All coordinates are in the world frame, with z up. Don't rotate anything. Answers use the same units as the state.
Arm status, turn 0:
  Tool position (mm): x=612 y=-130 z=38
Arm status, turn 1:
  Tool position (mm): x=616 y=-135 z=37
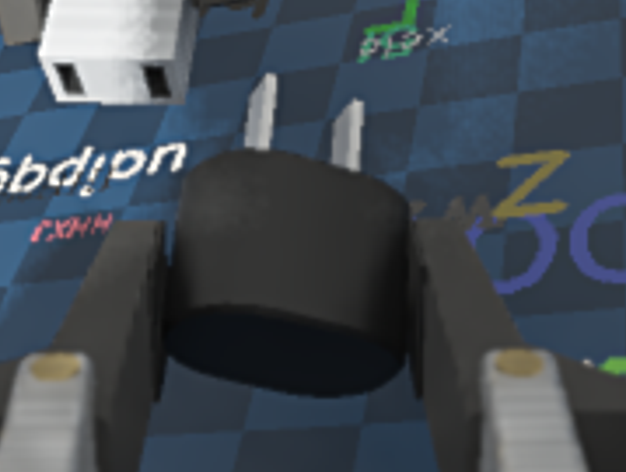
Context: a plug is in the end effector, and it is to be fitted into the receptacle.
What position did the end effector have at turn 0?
x=612 y=-130 z=38
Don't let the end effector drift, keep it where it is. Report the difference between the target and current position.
x=0 y=0 z=0
